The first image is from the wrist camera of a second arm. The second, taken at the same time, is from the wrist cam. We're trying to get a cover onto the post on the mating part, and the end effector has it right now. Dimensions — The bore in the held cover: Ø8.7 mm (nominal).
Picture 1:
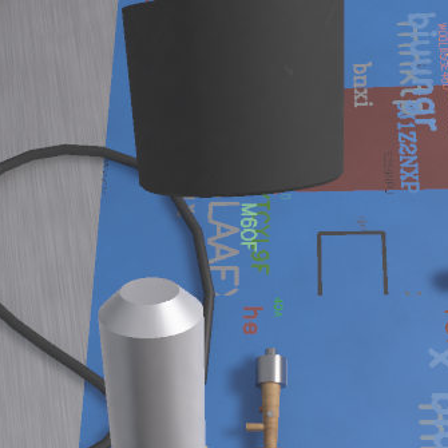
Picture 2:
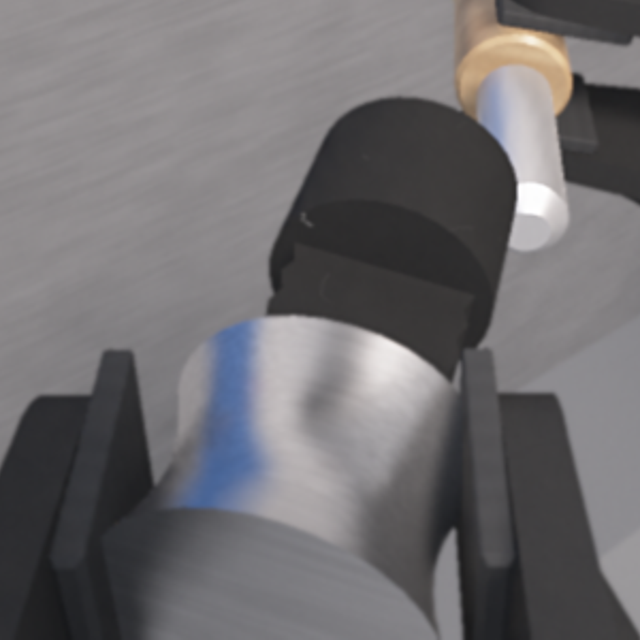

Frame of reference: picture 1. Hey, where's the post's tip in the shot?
(149, 290)

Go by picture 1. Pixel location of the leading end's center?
(240, 179)

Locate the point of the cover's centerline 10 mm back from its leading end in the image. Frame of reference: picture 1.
(234, 51)

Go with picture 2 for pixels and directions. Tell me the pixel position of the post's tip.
(525, 231)

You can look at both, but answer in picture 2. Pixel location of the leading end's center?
(417, 180)

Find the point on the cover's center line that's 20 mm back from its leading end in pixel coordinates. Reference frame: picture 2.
(357, 354)

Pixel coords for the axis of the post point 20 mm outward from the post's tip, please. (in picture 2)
(539, 398)

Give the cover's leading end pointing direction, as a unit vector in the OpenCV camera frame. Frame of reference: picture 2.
[0.23, -0.52, 0.82]

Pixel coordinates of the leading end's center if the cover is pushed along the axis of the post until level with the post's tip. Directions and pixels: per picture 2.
(418, 147)

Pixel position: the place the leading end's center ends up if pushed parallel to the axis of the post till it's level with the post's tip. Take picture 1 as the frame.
(239, 232)

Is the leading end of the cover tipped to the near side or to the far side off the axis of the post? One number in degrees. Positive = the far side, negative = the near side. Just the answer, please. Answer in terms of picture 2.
-1

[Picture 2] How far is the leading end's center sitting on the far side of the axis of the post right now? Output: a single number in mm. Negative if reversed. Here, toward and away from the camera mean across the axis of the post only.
-9.5

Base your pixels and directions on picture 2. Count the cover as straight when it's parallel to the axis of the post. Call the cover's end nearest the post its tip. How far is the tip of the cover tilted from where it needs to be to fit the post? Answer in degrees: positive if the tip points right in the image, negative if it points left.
+11°

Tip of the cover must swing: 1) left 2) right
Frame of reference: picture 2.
1
